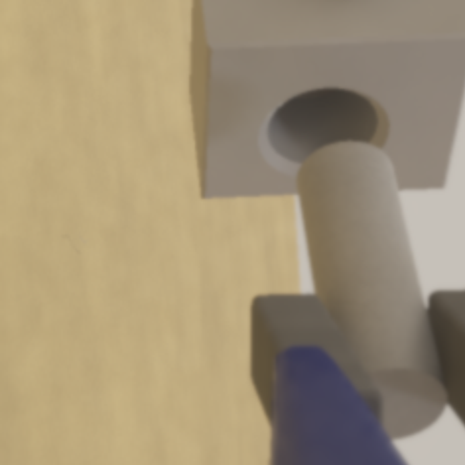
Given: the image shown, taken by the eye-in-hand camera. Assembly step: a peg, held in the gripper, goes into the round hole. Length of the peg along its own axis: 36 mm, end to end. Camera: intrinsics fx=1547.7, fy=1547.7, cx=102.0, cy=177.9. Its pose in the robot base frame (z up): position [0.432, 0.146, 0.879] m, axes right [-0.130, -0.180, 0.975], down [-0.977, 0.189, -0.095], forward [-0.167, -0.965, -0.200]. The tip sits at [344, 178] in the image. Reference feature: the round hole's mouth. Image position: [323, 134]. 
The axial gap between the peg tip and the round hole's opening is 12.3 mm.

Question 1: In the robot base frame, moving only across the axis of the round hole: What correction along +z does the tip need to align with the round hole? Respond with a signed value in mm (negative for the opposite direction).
-1.4
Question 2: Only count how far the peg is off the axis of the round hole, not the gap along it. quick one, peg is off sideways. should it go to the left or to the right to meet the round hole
to the left
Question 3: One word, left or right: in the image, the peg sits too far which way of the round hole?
right
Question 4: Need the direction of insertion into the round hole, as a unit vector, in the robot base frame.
[0.61, -0.78, -0.10]
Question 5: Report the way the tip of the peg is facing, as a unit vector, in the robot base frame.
[0.53, -0.84, -0.10]
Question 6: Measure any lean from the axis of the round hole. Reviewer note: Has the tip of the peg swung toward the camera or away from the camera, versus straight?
The tip has swung 5° away from the camera.
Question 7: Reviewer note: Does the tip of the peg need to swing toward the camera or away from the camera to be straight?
The tip needs to swing 5° toward the camera.
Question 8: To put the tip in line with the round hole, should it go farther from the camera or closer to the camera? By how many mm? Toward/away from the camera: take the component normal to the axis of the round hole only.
4.9 mm farther
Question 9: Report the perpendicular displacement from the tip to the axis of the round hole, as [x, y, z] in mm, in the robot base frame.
[-4.0, -2.9, -1.4]
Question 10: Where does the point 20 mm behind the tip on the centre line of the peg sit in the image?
[368, 297]
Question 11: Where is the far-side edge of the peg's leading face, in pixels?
[351, 212]
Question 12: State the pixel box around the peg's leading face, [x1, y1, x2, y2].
[296, 141, 393, 213]
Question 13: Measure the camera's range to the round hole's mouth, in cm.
20.4 cm
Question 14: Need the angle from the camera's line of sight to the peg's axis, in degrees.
43
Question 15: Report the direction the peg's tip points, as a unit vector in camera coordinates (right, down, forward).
[-0.02, -0.67, 0.74]
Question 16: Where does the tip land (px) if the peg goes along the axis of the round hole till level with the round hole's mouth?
[330, 106]
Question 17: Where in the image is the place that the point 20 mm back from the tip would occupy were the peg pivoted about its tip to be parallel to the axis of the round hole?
[369, 307]
